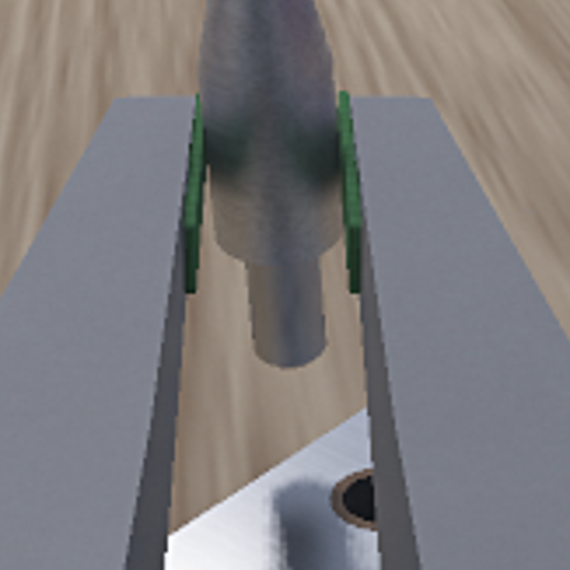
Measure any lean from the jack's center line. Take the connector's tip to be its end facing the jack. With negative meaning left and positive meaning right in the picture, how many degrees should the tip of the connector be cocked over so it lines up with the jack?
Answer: -3°

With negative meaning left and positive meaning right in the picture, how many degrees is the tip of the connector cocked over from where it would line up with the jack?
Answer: 3°

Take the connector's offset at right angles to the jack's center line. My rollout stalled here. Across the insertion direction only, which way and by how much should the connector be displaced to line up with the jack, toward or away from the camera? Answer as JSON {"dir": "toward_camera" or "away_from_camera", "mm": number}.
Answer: {"dir": "toward_camera", "mm": 8.2}

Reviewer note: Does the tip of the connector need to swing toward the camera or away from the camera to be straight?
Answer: The tip needs to swing 7° toward the camera.

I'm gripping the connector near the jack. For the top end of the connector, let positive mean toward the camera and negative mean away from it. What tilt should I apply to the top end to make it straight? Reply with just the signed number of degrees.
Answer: -7

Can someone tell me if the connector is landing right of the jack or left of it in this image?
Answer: It's landing left of it.

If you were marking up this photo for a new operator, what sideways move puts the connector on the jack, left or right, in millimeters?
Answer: Right, 6.6 mm
